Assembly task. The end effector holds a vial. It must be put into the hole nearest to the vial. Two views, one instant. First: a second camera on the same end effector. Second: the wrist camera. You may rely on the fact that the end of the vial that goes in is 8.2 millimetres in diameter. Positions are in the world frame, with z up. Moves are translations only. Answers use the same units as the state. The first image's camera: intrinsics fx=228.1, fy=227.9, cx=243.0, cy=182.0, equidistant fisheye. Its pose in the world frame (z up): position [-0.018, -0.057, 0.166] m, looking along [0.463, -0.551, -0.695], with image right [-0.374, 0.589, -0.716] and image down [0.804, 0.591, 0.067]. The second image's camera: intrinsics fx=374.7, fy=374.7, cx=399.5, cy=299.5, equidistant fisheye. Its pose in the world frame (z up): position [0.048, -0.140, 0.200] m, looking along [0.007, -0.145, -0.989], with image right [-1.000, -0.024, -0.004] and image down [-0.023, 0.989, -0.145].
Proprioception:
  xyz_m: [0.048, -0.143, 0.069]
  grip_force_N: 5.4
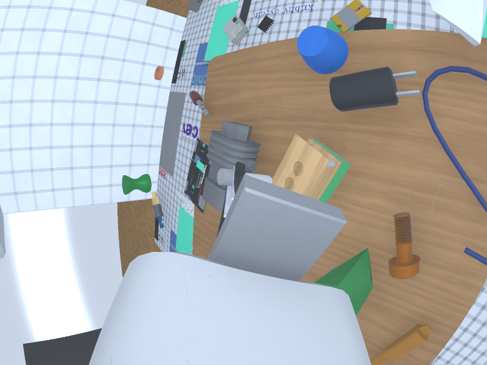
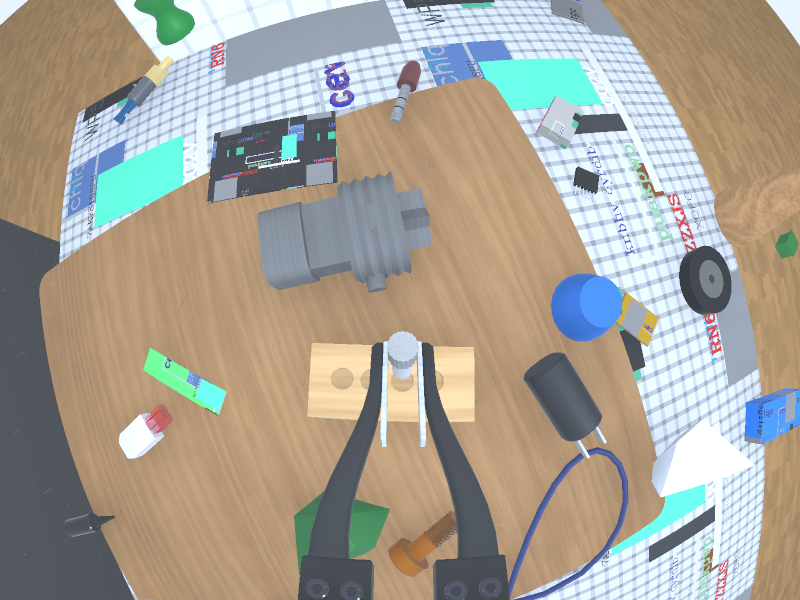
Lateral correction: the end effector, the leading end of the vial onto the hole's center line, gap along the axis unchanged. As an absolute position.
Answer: [0.048, -0.140, 0.069]
